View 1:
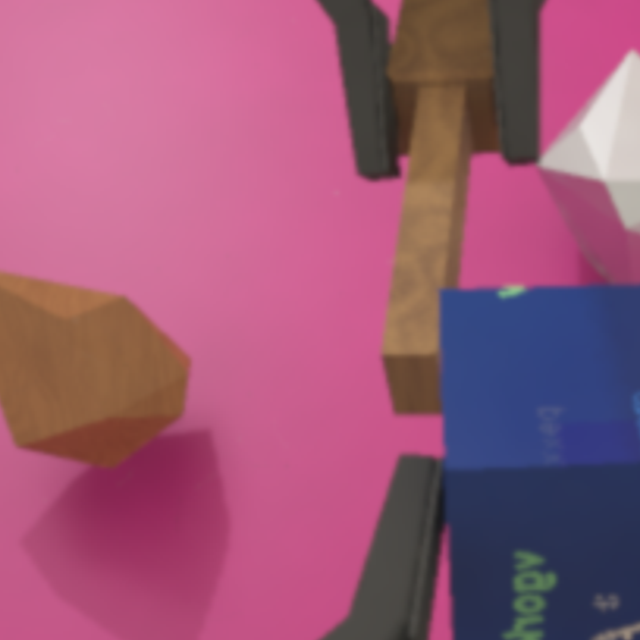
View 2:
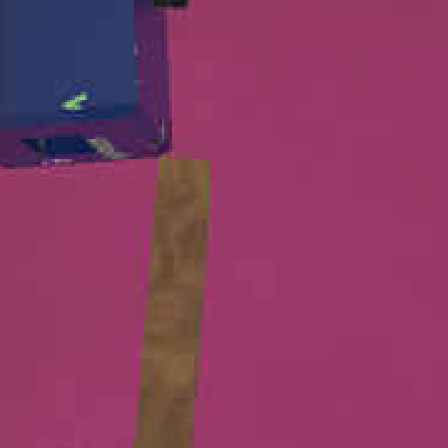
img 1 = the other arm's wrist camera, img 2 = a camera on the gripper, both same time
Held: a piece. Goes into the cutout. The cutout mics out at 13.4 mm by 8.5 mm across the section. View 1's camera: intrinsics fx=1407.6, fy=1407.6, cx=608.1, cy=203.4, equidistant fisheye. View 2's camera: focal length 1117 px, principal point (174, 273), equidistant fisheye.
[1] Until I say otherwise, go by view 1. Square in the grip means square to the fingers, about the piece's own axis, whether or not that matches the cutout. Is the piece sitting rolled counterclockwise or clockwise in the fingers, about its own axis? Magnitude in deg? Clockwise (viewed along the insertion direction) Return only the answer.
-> counterclockwise, 4°

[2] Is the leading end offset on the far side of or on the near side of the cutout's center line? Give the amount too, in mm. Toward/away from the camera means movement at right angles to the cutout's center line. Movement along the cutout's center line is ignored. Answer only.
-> far side, 2.8 mm

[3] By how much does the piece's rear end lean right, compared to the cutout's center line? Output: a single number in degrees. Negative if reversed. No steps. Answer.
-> +6

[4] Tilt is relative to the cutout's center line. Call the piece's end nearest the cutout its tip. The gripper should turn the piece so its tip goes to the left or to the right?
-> So the tip goes to the right.

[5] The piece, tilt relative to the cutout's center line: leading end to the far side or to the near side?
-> far side

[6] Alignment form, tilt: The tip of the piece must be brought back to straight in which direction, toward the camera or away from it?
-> The tip must be brought back 10° toward the camera.
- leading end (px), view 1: (414, 385)
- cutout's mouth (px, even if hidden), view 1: (556, 380)
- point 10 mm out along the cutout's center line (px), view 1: (550, 331)
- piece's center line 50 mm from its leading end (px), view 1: (444, 132)
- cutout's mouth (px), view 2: (60, 146)
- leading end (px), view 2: (185, 171)
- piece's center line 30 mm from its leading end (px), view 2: (169, 379)
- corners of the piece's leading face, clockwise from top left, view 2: (159, 155), (208, 158), (210, 186), (164, 184)
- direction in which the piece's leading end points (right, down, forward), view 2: [0.07, -0.96, 0.26]
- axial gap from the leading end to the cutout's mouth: 4.4 mm
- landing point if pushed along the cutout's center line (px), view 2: (184, 141)
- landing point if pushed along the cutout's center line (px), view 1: (414, 408)
